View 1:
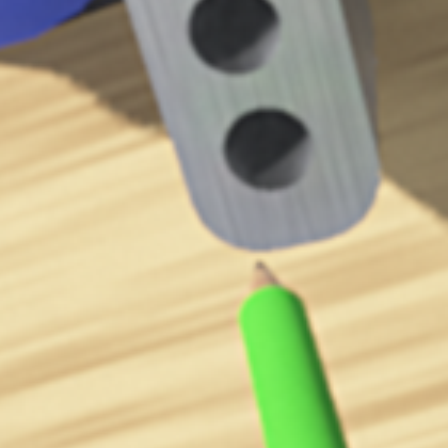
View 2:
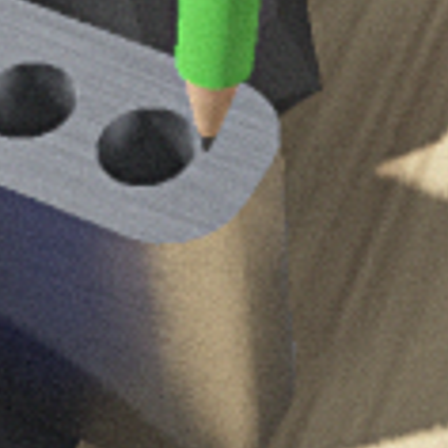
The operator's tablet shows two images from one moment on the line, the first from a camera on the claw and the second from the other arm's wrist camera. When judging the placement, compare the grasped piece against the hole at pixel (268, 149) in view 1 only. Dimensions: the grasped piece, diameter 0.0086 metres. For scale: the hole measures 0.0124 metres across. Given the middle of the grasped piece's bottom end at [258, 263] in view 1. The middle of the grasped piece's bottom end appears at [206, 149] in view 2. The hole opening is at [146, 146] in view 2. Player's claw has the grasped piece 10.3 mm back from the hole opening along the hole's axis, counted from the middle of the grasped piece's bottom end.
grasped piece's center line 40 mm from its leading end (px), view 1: [304, 437]
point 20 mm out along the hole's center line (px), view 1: [259, 213]
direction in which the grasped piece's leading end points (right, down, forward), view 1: [-0.12, -0.45, 0.89]
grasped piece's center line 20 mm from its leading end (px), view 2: [218, 24]
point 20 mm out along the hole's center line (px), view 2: [131, 43]
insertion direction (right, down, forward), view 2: [-0.07, 0.69, 0.72]
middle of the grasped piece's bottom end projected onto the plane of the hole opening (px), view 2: [212, 199]
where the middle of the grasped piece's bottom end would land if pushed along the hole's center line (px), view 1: [263, 228]

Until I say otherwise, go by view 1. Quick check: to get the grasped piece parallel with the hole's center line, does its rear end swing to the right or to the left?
left

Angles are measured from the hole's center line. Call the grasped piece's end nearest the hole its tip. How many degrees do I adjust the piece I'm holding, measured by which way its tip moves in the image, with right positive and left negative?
10°

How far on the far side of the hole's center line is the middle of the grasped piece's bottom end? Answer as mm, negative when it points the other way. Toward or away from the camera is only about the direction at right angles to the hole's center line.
11.9

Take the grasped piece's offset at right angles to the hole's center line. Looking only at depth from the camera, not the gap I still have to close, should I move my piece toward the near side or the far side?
Toward the near side.

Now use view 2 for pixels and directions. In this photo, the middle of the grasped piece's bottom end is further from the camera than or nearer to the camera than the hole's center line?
nearer

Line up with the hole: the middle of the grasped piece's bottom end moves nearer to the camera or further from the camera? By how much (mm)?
further, 9.7 mm
